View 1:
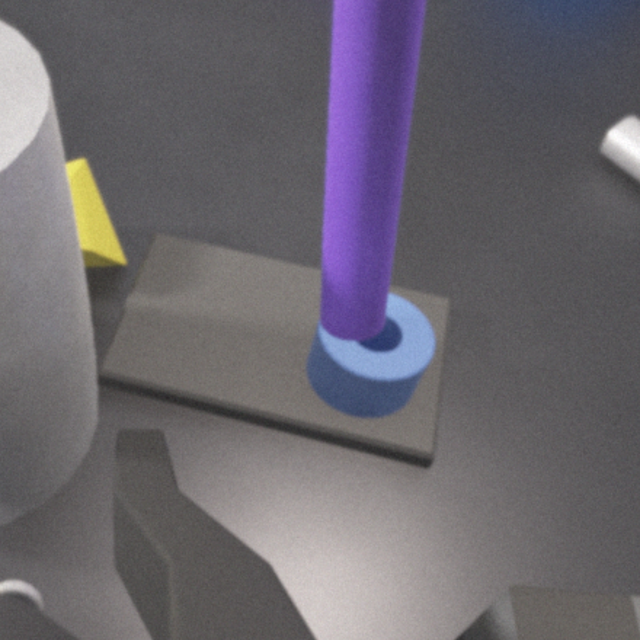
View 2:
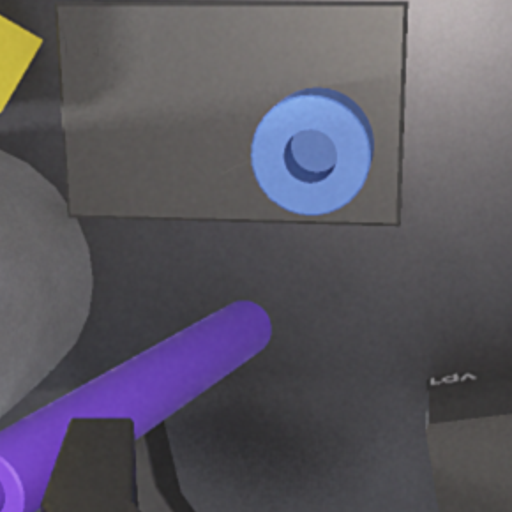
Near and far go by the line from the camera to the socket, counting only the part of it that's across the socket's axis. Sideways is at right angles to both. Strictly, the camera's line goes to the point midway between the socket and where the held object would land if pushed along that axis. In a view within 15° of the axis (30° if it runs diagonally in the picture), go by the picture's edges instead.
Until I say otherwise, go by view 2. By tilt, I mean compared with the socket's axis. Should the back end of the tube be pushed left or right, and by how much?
Right, 10°
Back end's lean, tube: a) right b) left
b
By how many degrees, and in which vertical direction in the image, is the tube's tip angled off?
5° down
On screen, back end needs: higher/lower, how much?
Lower, 5°
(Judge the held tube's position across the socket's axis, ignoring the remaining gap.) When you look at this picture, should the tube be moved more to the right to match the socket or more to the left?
right
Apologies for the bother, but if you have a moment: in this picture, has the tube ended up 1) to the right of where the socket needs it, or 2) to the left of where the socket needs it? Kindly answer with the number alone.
2
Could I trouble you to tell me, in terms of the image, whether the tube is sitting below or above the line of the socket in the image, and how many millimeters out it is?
Below, 26 mm
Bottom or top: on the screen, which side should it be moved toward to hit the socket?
top
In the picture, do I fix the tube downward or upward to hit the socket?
Fix it upward in the picture.
